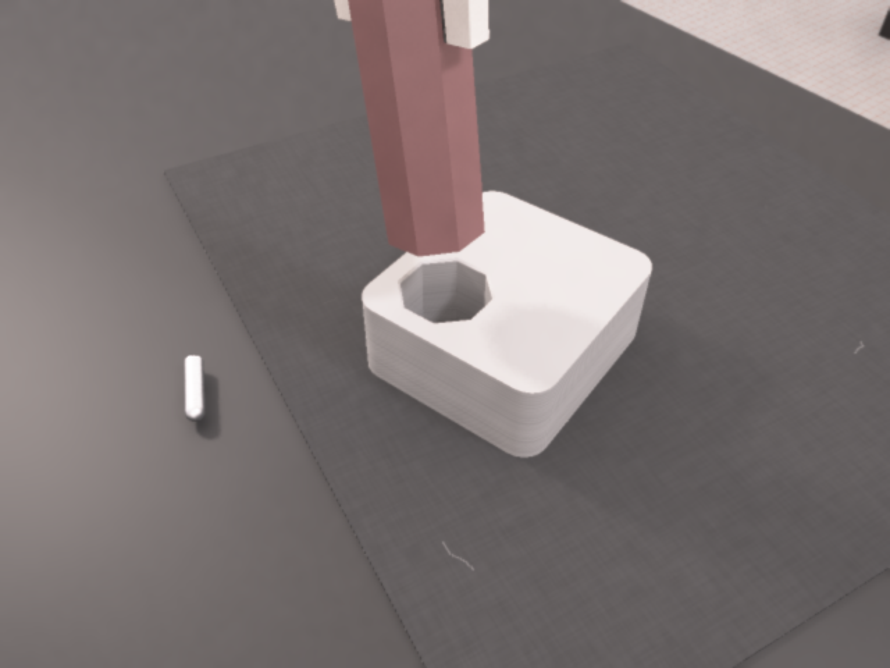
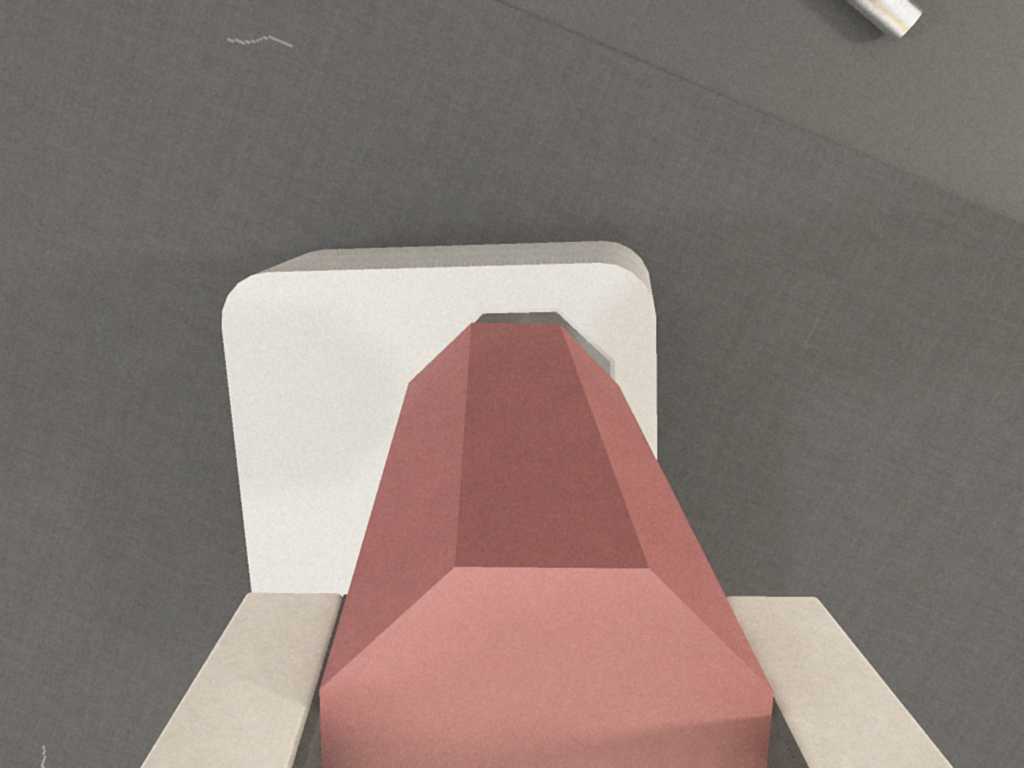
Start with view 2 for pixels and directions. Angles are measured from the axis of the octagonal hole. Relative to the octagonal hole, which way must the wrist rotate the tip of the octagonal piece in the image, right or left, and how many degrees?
Right, 7 degrees
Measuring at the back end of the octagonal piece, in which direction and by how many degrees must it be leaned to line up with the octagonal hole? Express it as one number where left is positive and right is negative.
+7°
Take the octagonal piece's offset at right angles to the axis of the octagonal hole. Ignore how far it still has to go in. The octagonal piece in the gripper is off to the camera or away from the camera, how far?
To the camera, 5 mm.
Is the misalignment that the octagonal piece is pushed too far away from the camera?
No
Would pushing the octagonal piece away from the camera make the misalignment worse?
No
